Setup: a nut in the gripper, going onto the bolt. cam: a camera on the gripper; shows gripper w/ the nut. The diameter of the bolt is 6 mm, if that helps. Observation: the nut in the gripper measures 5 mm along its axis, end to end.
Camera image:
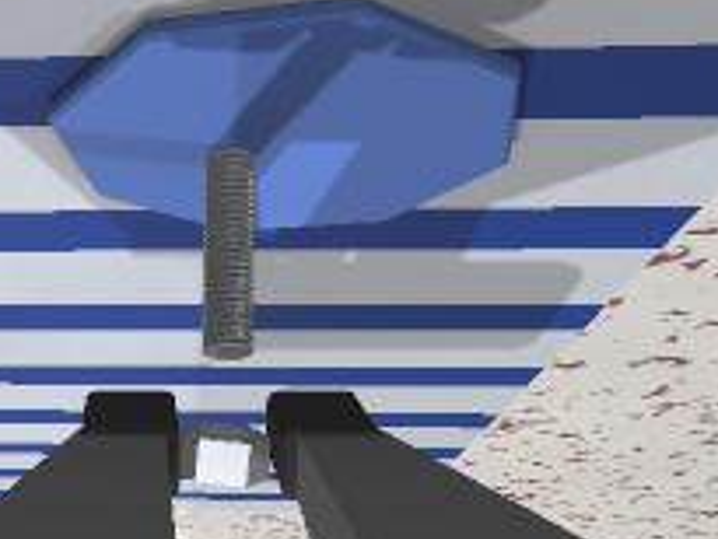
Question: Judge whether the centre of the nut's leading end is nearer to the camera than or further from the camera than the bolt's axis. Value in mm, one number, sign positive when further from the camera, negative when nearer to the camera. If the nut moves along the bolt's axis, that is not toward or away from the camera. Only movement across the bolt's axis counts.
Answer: 2.6
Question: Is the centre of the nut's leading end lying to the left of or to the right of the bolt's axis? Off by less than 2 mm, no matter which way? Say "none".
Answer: none
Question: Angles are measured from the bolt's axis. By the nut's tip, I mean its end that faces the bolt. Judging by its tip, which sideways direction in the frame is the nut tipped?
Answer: Right
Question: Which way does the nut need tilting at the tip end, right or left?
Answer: Left
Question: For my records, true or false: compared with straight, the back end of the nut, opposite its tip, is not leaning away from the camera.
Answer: False
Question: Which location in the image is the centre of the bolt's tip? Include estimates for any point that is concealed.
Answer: (227, 354)
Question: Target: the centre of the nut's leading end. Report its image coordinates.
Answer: (224, 430)
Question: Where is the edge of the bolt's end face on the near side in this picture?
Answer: (227, 346)
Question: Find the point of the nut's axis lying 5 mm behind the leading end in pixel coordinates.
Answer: (220, 473)
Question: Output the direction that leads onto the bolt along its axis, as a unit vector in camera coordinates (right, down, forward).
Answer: [0.03, -0.97, 0.24]
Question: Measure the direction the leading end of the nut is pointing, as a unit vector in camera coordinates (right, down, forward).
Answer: [0.09, -0.98, -0.17]
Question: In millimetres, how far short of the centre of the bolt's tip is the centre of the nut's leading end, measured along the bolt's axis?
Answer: 8.2 mm
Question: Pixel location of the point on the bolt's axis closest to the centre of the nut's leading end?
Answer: (227, 425)
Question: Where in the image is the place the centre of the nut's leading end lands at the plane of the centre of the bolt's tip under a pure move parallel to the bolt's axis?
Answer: (225, 360)
